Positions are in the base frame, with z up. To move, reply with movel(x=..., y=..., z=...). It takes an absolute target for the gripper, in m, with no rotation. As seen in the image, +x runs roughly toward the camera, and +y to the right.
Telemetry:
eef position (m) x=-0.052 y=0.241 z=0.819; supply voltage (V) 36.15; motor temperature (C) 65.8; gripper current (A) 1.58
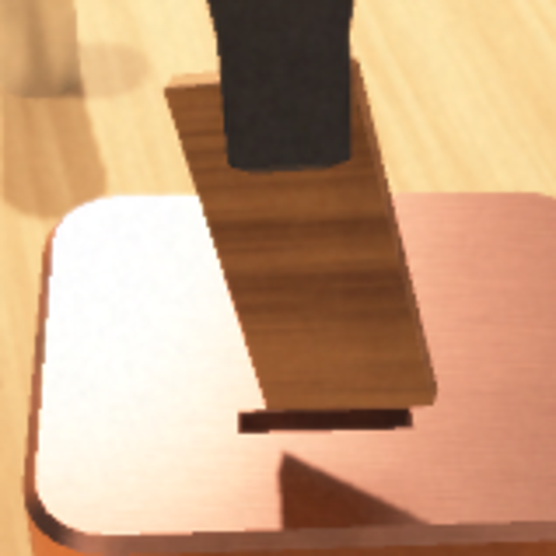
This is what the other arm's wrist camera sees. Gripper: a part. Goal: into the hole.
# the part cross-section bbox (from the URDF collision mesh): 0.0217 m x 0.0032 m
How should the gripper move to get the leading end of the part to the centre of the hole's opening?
movel(x=-0.055, y=0.238, z=0.812)
